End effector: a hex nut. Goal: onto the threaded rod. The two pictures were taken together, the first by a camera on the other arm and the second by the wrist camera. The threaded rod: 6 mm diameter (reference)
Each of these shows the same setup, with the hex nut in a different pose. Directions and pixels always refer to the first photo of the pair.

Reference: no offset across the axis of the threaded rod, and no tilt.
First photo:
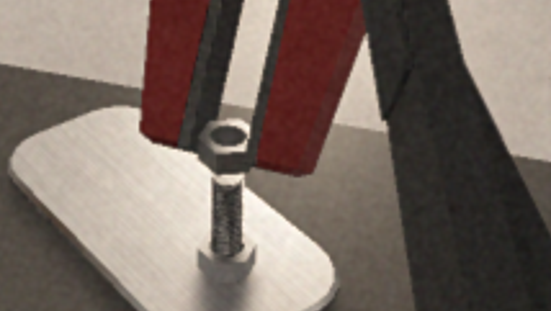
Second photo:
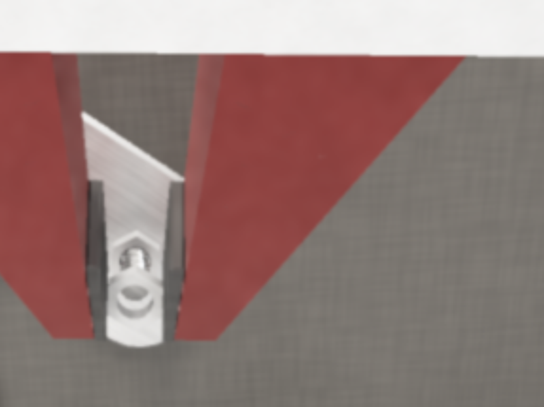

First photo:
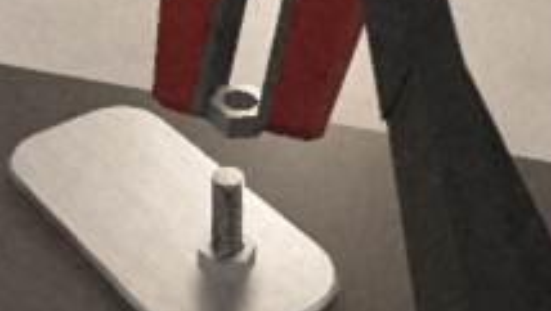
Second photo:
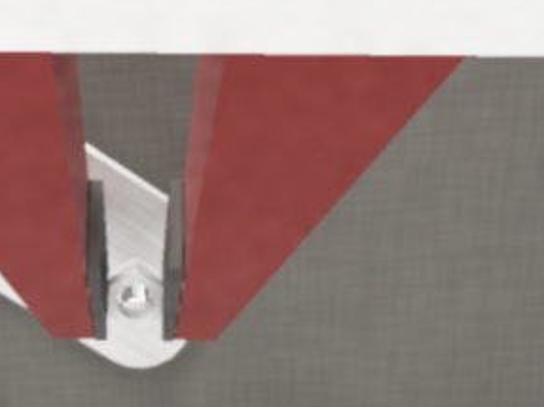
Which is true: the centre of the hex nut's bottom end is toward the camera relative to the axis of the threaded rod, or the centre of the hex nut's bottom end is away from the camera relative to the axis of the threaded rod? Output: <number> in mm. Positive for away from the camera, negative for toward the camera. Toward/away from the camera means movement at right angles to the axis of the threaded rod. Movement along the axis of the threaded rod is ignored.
+6
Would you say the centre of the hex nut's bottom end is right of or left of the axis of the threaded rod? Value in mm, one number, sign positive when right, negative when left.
+2
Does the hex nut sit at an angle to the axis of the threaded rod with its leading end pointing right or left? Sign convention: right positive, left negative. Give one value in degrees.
-2
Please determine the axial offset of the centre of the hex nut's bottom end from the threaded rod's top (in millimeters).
7 mm

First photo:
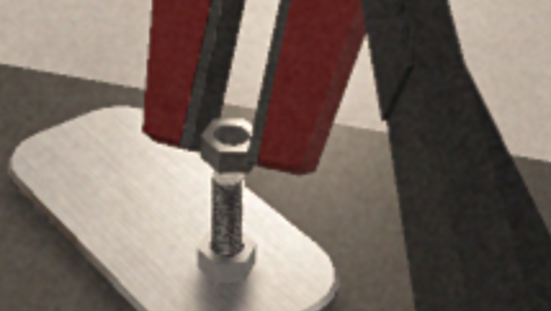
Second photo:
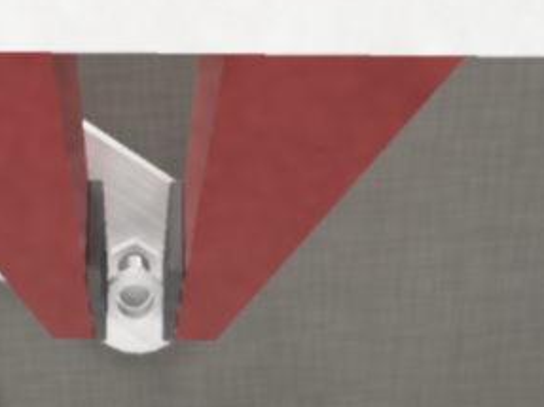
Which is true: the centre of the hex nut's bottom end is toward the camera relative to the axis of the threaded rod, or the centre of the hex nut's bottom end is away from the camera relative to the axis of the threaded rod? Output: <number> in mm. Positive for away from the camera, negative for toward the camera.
+1
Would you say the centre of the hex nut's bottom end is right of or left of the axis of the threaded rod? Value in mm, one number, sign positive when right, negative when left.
0
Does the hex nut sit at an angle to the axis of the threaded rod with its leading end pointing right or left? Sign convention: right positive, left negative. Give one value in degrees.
-2
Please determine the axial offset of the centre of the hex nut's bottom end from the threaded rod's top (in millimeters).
3 mm

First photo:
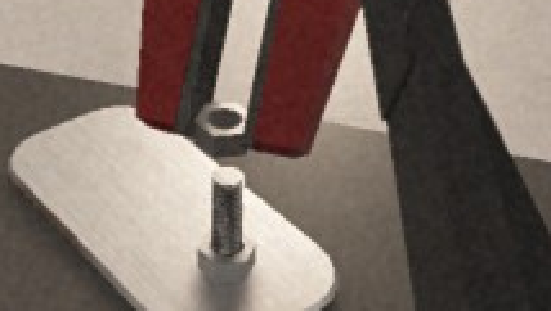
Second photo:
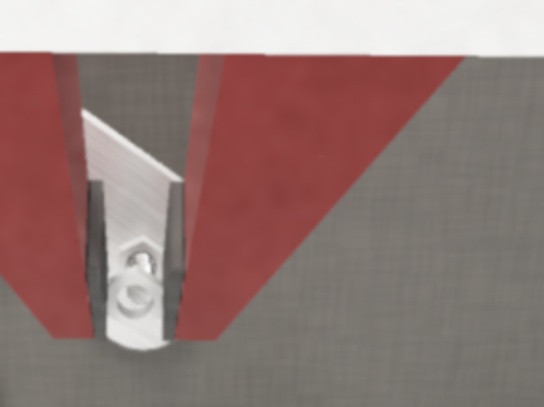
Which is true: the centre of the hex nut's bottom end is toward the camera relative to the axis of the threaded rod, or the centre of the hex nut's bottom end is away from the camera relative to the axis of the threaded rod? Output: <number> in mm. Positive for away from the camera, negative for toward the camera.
+2
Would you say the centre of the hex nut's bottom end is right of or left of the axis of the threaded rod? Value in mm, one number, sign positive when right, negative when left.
-1
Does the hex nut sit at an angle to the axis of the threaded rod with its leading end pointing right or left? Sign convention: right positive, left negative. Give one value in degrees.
0
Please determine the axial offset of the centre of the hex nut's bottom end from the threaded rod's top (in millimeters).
6 mm

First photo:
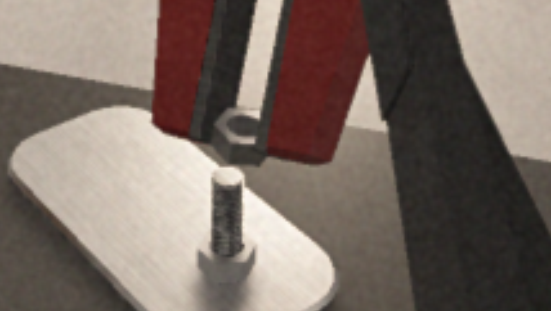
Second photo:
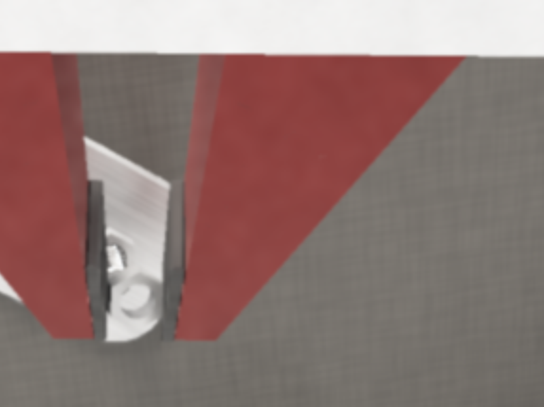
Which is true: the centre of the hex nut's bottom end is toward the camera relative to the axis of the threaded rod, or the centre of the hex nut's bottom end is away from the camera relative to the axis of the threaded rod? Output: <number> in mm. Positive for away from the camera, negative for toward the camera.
-1
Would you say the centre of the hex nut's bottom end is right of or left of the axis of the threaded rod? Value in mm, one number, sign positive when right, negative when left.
+2
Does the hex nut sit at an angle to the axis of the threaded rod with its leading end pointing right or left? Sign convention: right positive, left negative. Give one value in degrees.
-7
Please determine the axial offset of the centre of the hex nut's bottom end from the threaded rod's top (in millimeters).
7 mm

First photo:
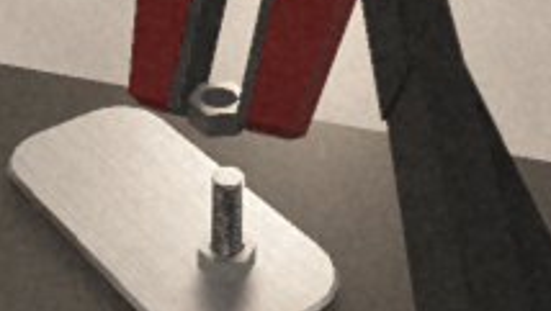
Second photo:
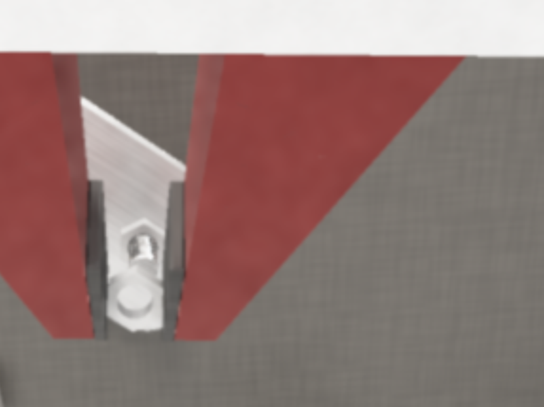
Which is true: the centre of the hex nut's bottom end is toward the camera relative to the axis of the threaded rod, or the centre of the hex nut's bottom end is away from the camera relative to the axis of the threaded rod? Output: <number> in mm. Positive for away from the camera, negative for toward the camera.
0
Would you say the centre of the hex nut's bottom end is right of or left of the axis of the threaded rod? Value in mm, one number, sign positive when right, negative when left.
-2
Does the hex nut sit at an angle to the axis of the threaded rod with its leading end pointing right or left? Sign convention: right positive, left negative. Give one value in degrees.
0
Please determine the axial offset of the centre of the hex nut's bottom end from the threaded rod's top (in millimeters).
12 mm
